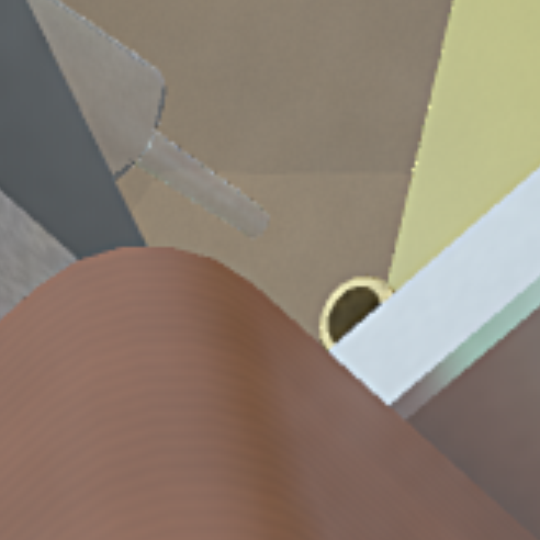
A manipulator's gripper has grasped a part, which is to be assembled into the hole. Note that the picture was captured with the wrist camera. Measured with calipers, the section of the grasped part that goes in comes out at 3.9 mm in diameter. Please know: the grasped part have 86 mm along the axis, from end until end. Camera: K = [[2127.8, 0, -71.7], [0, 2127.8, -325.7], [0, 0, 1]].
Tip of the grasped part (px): (258, 224)
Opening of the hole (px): (354, 316)
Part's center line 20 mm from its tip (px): (106, 120)
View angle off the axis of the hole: 45°
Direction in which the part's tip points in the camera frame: [0.77, 0.57, 0.29]
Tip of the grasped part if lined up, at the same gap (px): (304, 280)
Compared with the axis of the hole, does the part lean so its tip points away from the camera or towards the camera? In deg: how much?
Towards, 10°
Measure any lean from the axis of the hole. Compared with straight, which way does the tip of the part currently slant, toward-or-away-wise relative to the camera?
Toward the camera
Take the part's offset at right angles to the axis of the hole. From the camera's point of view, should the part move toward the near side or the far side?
Toward the near side.
